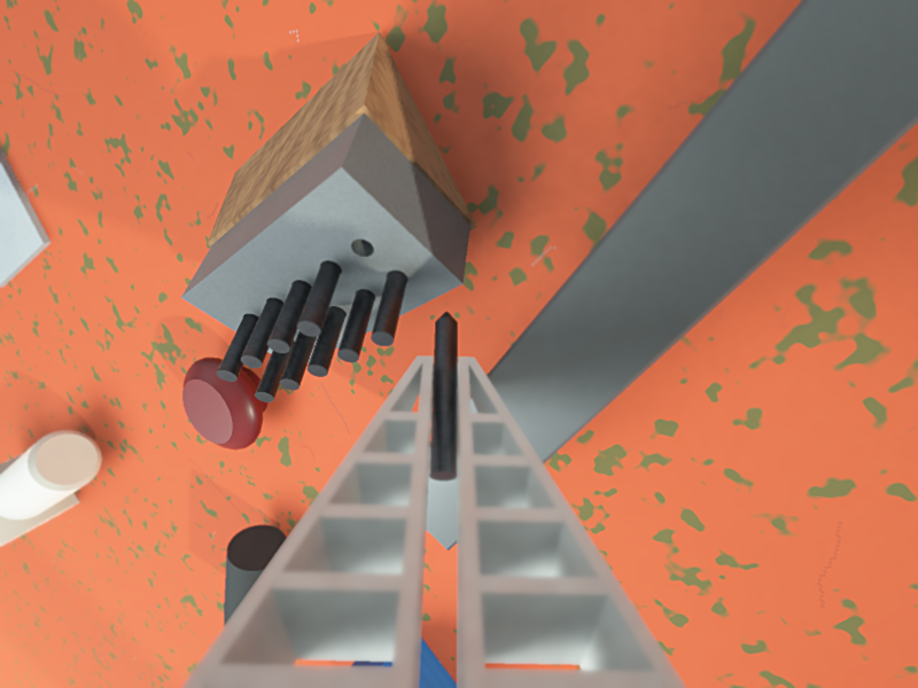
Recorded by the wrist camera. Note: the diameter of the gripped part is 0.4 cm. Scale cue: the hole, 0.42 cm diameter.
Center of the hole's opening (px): [362, 248]
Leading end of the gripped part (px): [446, 313]
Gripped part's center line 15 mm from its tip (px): [445, 386]
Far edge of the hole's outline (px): [361, 256]
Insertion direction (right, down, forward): [0.11, -0.78, 0.62]
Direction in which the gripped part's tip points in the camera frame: [0.01, -0.83, 0.56]
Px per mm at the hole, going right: 5.6
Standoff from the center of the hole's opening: 8.6 mm
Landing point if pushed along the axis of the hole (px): [451, 279]
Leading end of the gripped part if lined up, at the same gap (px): [351, 281]
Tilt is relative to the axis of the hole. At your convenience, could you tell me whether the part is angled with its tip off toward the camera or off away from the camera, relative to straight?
Toward
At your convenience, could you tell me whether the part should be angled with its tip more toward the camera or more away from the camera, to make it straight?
Away
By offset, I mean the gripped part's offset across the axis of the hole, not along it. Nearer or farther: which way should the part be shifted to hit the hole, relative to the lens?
Nearer
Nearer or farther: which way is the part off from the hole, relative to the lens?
Farther
